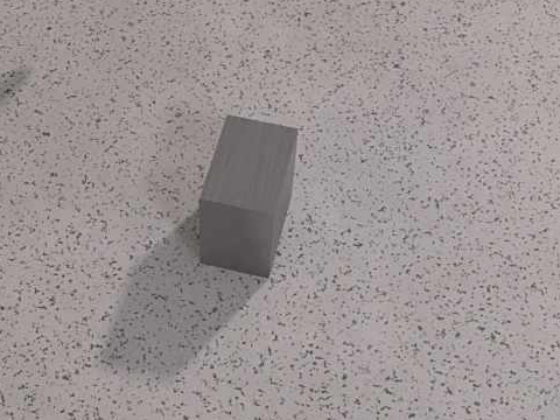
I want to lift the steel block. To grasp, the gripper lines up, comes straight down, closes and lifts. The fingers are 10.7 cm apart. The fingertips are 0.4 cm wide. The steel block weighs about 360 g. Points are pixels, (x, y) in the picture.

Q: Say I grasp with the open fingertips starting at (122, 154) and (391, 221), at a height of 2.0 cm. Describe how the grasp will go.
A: It's held firmly, and lifts cleanly.
